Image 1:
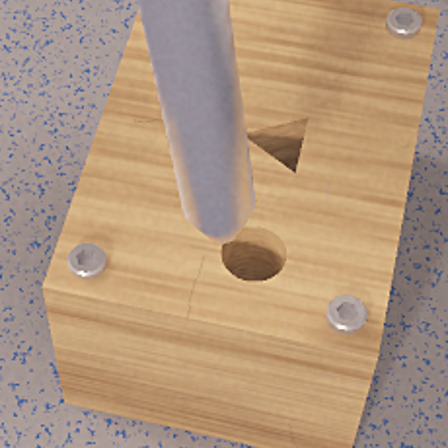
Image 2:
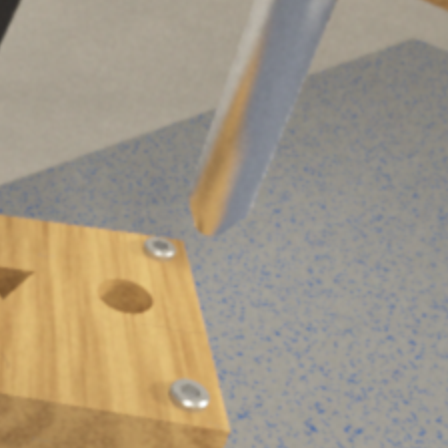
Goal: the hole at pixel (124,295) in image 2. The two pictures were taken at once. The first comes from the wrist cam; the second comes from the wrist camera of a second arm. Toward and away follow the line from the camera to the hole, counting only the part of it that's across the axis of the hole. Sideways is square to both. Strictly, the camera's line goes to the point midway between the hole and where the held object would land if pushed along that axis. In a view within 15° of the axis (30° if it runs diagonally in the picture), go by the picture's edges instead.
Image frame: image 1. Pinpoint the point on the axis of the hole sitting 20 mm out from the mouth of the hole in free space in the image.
(260, 175)
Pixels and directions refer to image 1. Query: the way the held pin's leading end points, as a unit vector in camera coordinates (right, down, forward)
[0.17, 0.56, 0.81]
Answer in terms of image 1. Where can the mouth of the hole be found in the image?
(253, 253)
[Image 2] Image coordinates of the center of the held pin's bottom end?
(209, 226)
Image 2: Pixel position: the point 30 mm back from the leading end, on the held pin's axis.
(267, 72)
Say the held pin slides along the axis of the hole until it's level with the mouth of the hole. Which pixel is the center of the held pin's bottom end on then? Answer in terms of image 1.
(219, 300)
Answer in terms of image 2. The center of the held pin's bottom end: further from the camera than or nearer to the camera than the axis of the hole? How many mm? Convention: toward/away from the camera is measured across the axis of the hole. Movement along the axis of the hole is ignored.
nearer, 0.5 mm
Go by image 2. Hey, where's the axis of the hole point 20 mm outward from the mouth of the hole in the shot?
(150, 204)
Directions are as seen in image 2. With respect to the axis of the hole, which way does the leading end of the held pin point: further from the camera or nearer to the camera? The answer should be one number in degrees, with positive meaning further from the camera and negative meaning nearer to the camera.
8
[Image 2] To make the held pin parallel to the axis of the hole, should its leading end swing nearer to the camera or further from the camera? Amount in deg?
nearer, 8 degrees
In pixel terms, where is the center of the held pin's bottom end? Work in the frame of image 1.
(223, 228)
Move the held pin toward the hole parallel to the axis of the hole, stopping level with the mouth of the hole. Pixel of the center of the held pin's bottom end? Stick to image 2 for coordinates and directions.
(179, 315)
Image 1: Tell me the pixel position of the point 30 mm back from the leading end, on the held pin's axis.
(196, 75)
